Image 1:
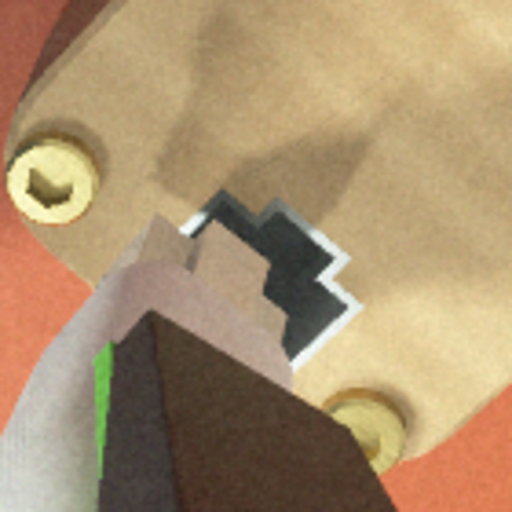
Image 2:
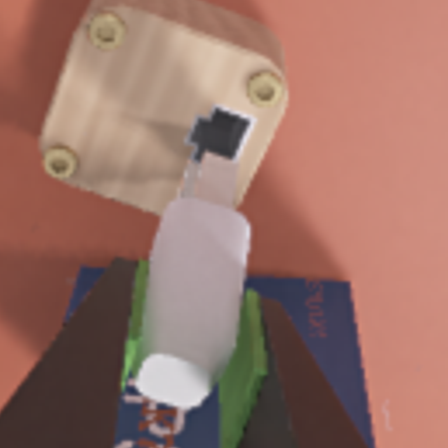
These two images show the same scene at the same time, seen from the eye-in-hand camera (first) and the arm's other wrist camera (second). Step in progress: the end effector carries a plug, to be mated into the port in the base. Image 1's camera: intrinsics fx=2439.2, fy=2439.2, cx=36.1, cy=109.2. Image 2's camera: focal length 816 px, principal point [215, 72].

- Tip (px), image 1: [193, 295]
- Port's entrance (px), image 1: [253, 286]
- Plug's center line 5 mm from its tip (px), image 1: [183, 322]
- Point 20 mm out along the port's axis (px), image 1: [230, 421]
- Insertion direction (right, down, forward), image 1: [0.16, -0.38, 0.91]
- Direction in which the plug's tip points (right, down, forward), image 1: [0.19, -0.30, 0.94]
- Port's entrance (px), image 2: [222, 139]
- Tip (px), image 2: [213, 180]
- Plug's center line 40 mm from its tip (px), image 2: [179, 347]
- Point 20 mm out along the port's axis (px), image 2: [217, 199]
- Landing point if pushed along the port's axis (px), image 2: [215, 158]
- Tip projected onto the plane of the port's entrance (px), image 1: [203, 249]
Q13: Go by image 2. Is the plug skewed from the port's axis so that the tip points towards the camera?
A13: Yes
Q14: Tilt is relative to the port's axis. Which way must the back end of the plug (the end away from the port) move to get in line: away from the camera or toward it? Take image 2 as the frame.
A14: Toward it
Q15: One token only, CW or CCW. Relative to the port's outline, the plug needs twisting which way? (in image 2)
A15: CW
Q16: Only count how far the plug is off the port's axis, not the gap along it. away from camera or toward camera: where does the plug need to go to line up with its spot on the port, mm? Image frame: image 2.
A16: toward camera, 4 mm
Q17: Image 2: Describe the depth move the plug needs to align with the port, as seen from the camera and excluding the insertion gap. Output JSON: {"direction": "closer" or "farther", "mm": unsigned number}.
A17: {"direction": "closer", "mm": 4}
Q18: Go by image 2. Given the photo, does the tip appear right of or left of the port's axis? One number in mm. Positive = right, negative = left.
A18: -1
